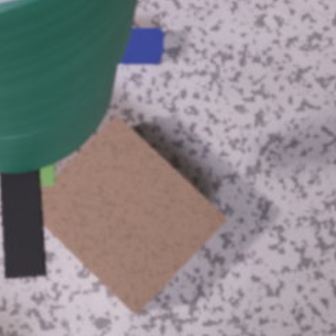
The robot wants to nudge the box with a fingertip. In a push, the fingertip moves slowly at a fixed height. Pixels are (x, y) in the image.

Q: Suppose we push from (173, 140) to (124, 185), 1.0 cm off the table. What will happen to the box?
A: It slides, and turns counterclockwise by about 15° (seen from above).
